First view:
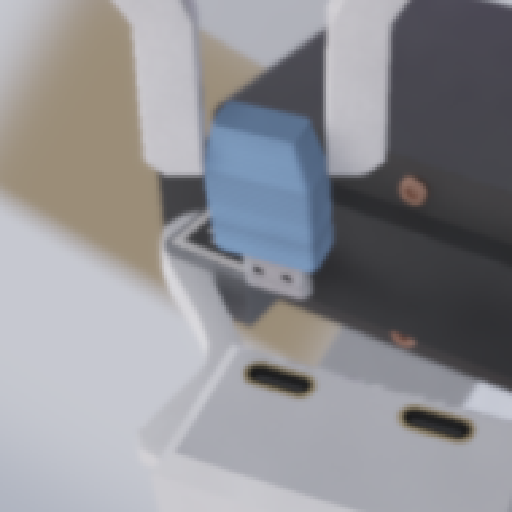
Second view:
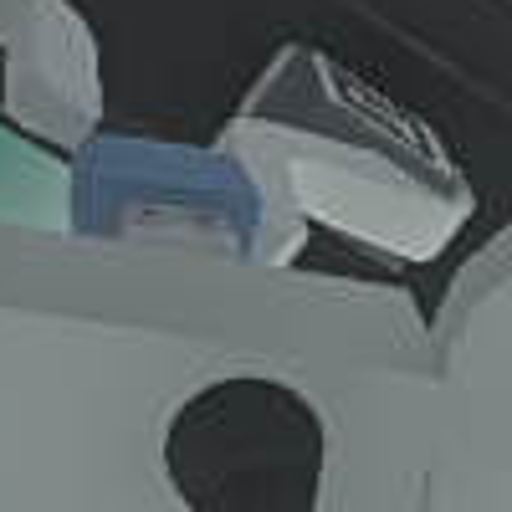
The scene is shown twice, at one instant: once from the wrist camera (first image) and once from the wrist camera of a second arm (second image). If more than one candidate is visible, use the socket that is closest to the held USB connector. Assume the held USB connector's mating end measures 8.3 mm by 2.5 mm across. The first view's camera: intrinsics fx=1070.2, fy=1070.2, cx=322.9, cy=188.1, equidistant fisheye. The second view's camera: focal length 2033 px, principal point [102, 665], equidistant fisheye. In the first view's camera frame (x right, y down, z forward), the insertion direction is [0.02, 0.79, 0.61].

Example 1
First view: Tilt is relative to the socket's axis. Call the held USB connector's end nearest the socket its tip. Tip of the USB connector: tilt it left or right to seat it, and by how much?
Left by 2°
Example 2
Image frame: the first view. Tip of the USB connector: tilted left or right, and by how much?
Right by 2°
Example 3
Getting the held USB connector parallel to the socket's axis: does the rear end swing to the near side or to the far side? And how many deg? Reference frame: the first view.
far side, 4°
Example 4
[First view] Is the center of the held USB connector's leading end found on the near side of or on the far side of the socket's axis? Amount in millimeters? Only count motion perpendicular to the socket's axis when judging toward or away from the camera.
near side, 1 mm
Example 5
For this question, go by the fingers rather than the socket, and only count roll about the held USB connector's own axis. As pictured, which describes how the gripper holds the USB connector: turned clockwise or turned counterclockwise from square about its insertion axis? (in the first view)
It's held turned clockwise from square.
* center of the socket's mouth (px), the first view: [279, 379]
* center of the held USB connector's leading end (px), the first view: [278, 286]
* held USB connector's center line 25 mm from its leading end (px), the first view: [260, 122]
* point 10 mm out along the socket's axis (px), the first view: [275, 326]
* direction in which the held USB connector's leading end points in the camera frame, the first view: [0.05, 0.74, 0.67]
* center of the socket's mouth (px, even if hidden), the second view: [217, 337]
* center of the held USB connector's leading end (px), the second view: [177, 245]
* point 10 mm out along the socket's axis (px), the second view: [204, 279]
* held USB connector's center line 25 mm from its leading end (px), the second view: [150, 168]
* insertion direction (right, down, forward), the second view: [0.04, 0.51, -0.86]
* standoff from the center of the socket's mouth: 18 mm
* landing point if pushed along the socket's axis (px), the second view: [198, 343]
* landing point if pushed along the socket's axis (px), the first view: [285, 384]
